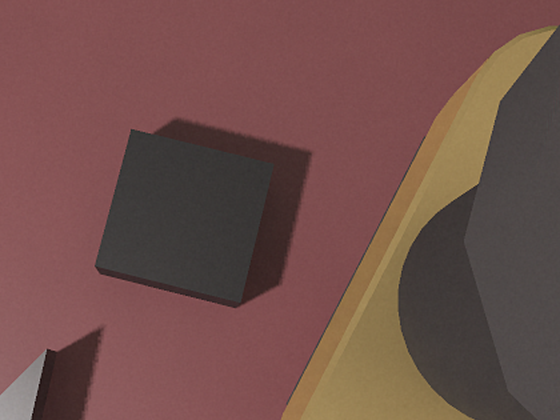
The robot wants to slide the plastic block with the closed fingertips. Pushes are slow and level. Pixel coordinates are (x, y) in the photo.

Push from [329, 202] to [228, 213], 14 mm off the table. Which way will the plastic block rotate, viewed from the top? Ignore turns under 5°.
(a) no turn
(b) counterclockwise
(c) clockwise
a
